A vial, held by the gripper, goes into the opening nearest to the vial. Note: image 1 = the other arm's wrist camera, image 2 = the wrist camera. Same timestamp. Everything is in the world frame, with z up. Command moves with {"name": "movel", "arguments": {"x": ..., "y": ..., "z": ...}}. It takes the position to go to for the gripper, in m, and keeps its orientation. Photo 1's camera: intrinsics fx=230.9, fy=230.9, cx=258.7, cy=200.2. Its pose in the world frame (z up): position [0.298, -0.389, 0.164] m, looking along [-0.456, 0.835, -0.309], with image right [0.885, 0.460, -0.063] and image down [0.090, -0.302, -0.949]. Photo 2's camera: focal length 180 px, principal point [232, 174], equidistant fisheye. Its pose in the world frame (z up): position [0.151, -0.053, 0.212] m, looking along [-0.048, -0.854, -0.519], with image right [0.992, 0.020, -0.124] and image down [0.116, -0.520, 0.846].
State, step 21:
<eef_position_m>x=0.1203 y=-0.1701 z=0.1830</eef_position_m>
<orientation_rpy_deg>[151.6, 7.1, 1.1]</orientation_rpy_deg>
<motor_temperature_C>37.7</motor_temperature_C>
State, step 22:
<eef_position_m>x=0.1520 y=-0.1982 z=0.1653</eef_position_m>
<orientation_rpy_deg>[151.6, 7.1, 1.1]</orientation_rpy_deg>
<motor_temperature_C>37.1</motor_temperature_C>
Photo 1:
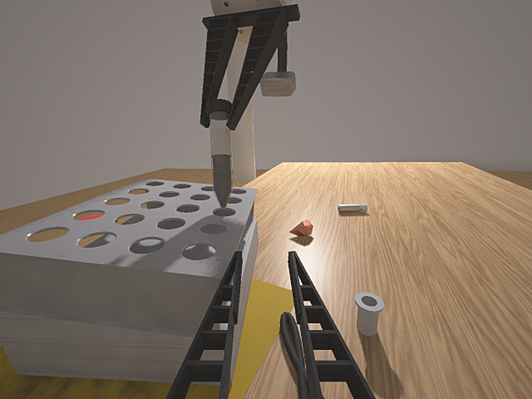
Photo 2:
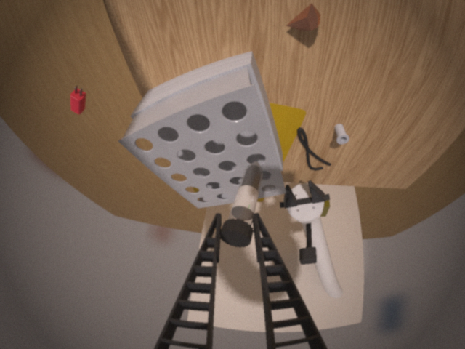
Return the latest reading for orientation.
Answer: [151.6, 7.1, 1.1]
